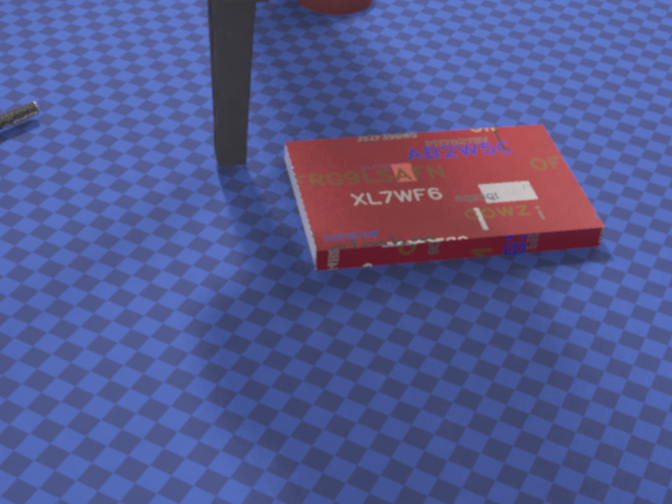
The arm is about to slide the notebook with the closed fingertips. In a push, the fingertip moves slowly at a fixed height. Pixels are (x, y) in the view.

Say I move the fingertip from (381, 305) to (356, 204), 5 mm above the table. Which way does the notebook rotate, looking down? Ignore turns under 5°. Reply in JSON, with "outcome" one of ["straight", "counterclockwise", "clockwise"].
{"outcome": "clockwise"}
